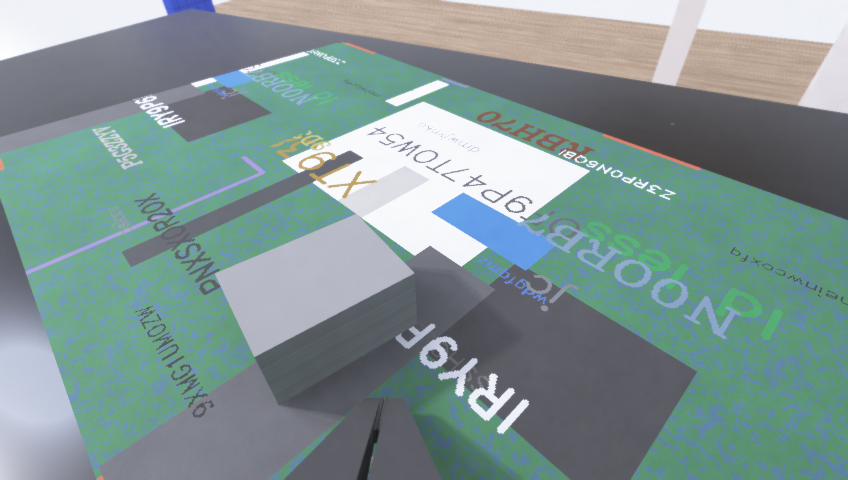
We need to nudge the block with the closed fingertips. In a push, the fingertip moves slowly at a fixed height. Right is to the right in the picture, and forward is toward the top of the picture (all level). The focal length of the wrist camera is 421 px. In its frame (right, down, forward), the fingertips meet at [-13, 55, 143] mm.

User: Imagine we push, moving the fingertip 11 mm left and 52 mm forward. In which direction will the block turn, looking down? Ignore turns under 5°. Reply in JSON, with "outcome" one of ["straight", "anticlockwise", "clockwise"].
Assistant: {"outcome": "anticlockwise"}
